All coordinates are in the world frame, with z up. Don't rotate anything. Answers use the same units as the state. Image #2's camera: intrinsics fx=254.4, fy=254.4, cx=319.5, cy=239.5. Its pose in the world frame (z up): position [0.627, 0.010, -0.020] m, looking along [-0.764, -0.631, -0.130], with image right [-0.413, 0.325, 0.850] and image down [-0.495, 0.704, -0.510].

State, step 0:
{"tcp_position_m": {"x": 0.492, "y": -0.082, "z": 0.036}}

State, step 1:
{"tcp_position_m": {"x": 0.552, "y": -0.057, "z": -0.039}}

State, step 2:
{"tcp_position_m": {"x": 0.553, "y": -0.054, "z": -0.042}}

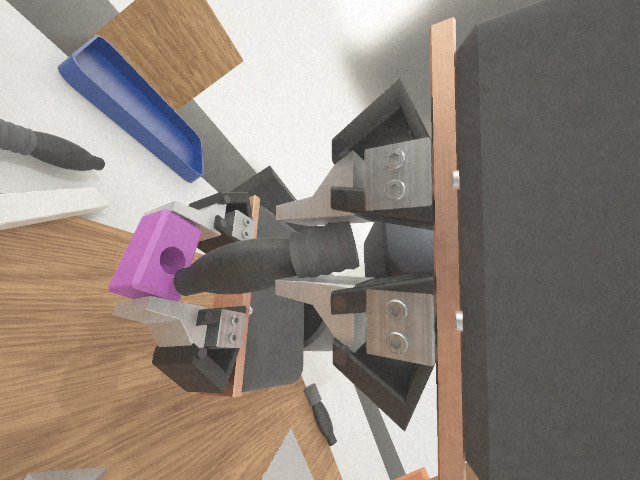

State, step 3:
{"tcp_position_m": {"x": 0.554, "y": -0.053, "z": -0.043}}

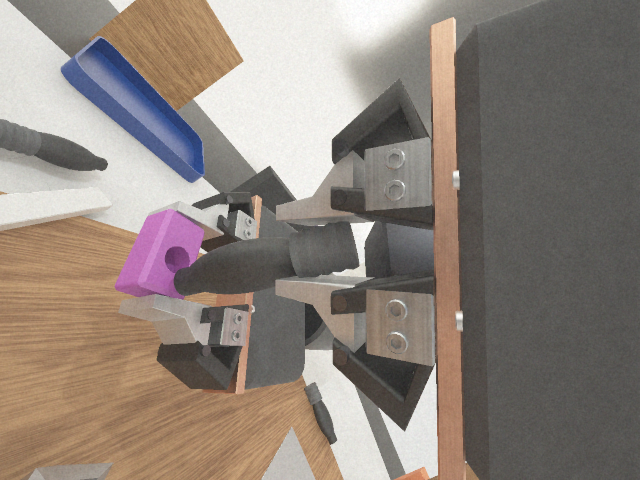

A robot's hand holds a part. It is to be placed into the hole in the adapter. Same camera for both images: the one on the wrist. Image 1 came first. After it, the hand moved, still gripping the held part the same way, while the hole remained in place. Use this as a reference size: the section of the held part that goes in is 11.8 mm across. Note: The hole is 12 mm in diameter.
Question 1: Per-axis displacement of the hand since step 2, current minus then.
{"x": 0.001, "y": 0.001, "z": -0.001}
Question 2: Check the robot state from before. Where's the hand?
{"x": 0.554, "y": -0.053, "z": -0.043}
